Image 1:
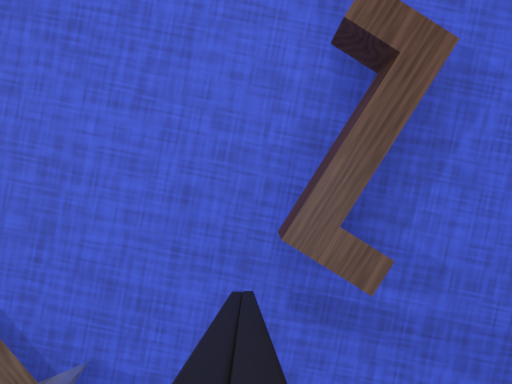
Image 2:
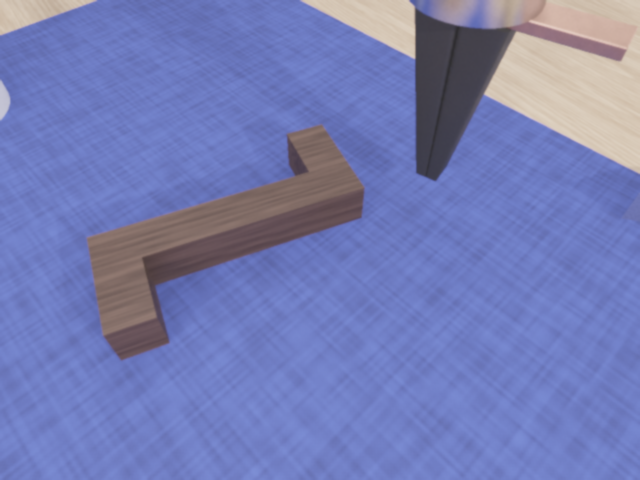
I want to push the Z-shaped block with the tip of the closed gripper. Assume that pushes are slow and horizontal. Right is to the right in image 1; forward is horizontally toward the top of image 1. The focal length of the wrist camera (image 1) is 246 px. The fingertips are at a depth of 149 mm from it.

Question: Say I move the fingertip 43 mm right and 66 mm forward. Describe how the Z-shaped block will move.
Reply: It slides along with almost no turn.

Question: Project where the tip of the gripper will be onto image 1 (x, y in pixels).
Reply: [313, 194]
